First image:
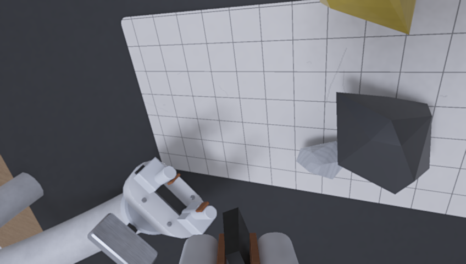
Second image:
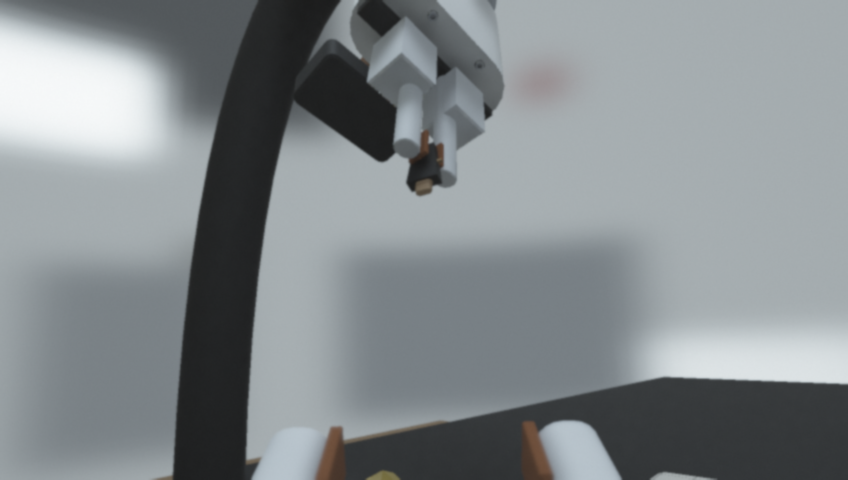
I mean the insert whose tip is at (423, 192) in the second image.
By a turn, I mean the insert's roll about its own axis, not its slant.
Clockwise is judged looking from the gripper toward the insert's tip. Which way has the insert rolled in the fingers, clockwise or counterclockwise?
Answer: Counterclockwise
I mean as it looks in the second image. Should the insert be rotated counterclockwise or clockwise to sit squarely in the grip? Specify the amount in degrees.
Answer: Counterclockwise, 20°
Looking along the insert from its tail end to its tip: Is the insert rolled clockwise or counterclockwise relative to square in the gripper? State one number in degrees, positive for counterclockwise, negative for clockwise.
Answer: 20
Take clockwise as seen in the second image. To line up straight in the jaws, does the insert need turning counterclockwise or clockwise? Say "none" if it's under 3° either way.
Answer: Counterclockwise
